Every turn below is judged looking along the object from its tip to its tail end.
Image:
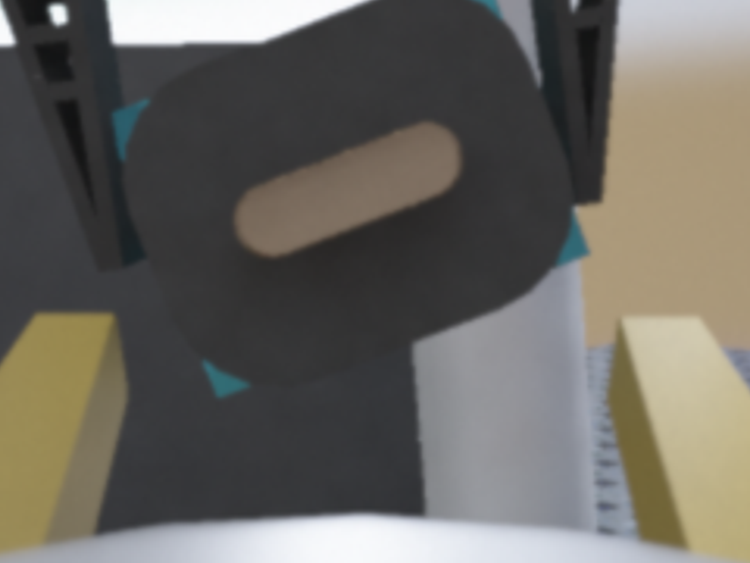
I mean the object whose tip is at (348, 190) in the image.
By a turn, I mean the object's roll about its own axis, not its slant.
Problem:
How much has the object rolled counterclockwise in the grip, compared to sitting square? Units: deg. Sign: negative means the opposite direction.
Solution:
13

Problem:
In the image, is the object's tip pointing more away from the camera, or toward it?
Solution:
toward
